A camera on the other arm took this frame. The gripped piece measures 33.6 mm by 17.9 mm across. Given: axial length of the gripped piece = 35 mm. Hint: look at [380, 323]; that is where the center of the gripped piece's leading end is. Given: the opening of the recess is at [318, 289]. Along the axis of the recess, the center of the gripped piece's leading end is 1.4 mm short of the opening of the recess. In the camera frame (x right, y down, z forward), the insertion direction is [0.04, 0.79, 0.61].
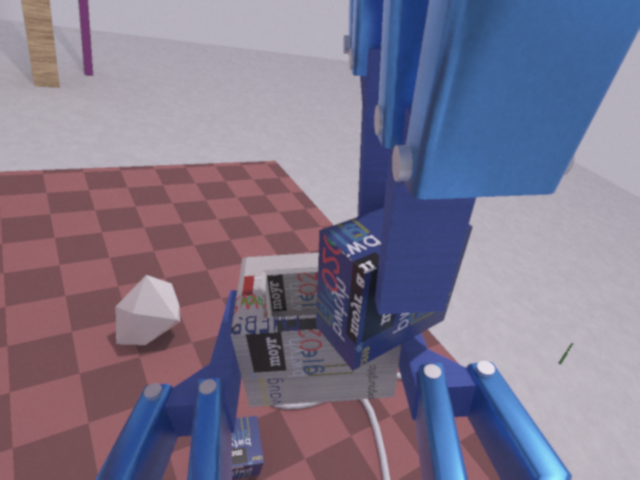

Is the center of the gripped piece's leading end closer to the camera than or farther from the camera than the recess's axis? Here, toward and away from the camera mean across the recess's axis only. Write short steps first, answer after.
Leading end at [380, 323], recess at [318, 289]
Gap along the axis ≈ 1.4 mm
Pushed straight in, it lands at [380, 326]
Its miss has a component of 36.7 px closer to the camera
Scale that way ≈ 2.37 px/mm
Offset = 36.7 / 2.37 = 15.5 mm
Answer: Closer
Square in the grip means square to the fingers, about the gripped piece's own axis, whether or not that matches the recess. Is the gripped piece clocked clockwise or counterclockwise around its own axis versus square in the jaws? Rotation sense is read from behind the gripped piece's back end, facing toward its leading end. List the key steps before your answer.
Across its leading end, its midline runs from [362, 304] to [401, 344]
Square in the fingers, that would run from [375, 301] to [386, 348]
So it's rolled about 30° counterclockwise
Answer: Counterclockwise
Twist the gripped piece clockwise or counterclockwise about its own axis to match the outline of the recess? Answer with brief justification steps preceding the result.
Across its leading end, its midline runs from [362, 304] to [401, 344]
Matched to the recess, that would run from [375, 301] to [386, 348]
So it's rolled about 30° counterclockwise
Answer: Clockwise
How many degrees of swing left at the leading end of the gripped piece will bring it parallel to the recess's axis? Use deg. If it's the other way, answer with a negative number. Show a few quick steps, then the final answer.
Leading end at [380, 323]
10 mm back along its center line: [384, 299]
If it were straight, that would be at [382, 299]
The difference has a component of 2.4 px right
At about 3.63 px/mm, that's 2.4 / 3.63 = 0.7 mm
Its back end leans asin(0.7 / 10) = 4° that way, so its leading end points left
Answer: -4
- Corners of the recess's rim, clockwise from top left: [266, 272], [368, 265], [377, 307], [262, 315]
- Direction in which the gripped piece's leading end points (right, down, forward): [-0.03, 0.80, 0.60]
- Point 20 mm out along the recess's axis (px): [316, 240]
